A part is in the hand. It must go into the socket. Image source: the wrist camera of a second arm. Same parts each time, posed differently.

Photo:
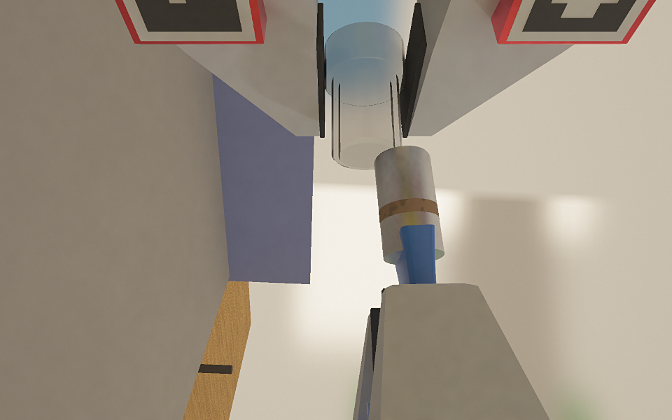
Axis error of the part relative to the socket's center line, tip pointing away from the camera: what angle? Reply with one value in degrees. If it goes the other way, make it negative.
2
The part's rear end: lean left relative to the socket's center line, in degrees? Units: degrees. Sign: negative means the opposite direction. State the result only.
-3
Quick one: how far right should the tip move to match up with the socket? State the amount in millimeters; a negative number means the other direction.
-6.2

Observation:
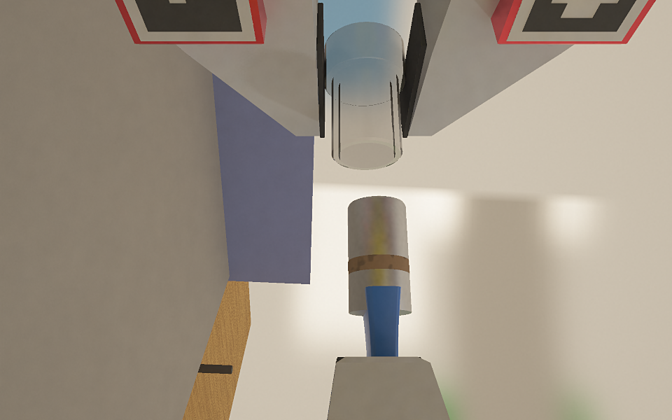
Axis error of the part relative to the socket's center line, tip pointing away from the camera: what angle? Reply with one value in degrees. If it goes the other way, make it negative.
0
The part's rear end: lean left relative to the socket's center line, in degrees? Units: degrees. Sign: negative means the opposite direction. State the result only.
0
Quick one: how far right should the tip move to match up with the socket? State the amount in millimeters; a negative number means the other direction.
-1.4

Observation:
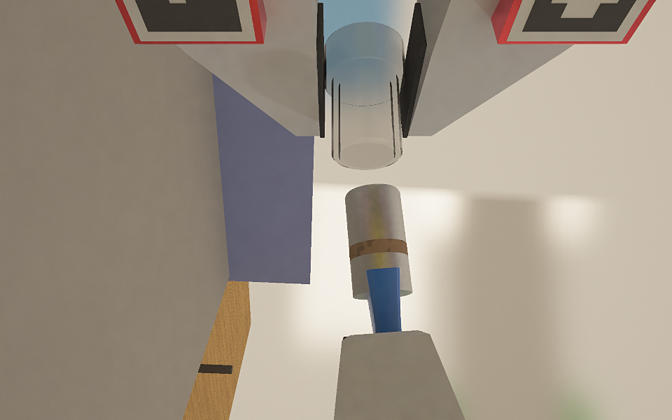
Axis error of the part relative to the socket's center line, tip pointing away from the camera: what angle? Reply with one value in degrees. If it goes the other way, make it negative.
0
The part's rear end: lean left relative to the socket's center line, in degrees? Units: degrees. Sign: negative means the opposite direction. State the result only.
-4
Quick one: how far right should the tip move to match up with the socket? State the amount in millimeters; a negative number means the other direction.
-0.8

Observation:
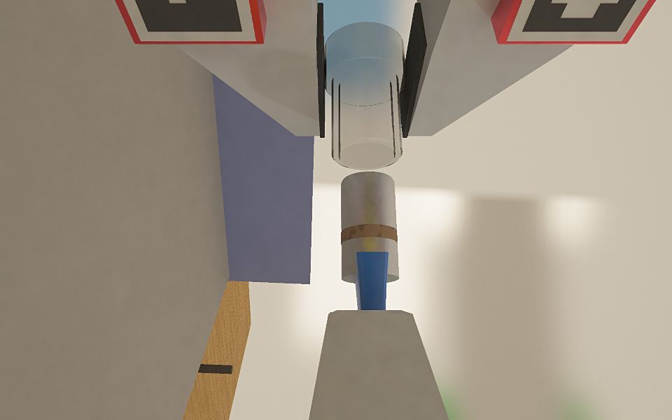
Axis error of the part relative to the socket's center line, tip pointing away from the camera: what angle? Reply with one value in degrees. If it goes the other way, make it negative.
0
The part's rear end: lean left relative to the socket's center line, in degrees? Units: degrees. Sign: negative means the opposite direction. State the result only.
0
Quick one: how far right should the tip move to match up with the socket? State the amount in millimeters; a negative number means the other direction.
0.0

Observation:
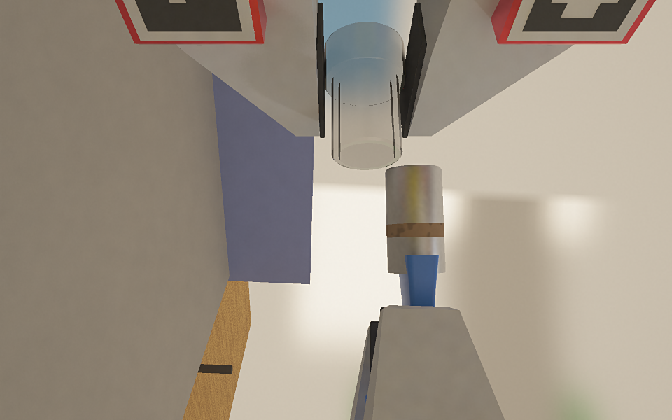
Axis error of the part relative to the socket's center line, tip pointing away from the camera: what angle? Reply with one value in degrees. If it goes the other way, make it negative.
-15
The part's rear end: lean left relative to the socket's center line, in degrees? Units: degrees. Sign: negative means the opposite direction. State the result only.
1
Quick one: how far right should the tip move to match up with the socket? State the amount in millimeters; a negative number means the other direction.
-8.1

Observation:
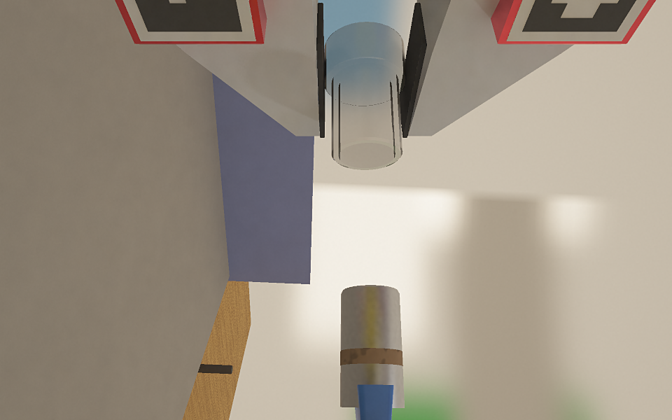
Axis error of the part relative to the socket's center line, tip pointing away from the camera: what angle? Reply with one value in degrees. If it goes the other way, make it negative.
4
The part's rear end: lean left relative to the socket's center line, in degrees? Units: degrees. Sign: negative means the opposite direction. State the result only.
0
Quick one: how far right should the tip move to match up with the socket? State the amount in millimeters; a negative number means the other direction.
0.1
